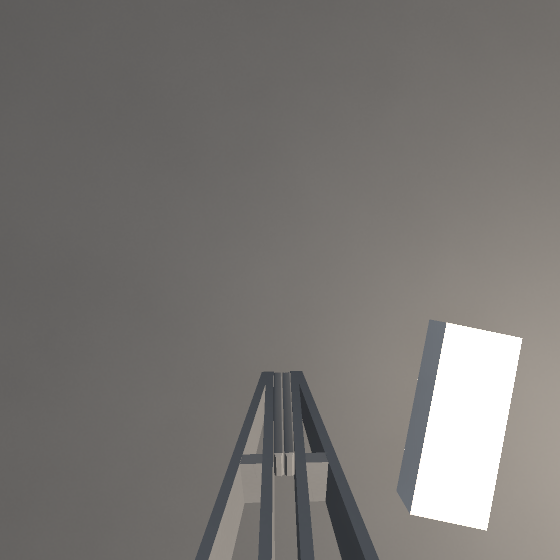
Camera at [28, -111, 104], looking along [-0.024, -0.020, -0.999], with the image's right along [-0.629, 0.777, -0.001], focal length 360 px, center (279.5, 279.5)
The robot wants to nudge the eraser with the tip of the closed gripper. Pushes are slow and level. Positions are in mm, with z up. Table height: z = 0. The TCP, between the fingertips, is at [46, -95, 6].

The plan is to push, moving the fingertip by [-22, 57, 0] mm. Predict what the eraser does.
It slides, and turns counterclockwise by about 50° (seen from above).
